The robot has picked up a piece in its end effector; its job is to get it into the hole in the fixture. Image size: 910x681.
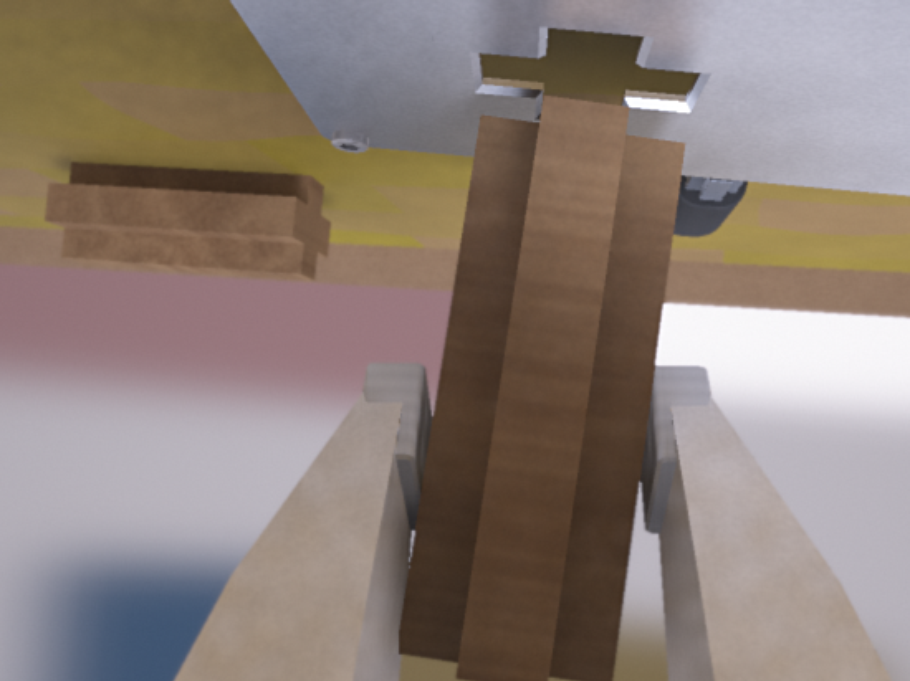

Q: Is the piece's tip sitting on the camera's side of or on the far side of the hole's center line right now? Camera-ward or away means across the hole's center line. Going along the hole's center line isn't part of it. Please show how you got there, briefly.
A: Leading end at (580, 144), hole at (586, 84)
Gap along the axis ≈ 6.1 mm
Pushed straight in, it lands at (584, 104)
Its miss has a component of 21.0 px away from the camera
Scale that way ≈ 2.62 px/mm
Offset = 21.0 / 2.62 = 8.0 mm
Answer: far side

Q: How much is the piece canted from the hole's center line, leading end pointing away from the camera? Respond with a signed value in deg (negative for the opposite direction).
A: 4

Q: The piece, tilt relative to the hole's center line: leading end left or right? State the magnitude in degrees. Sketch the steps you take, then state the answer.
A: Leading end at (580, 144)
50 mm back along its center line: (532, 469)
If it were straight, that would be at (551, 471)
The difference has a component of 18.9 px left
At about 6.73 px/mm, that's 18.9 / 6.73 = 2.8 mm
Its tail end leans asin(2.8 / 50) = 3° that way, so its leading end points right
Answer: 3° right

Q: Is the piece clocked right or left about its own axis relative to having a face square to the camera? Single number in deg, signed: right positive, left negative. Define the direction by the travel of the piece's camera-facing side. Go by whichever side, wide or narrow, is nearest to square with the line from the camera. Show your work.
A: Across its leading end, its midline runs from (483, 130) to (678, 157)
Square to the camera, that would run from (483, 130) to (678, 157)
So it's rolled about 0°
Answer: 0
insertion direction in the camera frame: [0.09, -1.00, 0.03]
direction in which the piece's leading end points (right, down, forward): [0.15, -0.99, 0.09]
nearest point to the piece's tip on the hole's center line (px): (582, 125)
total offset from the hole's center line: 8.0 mm
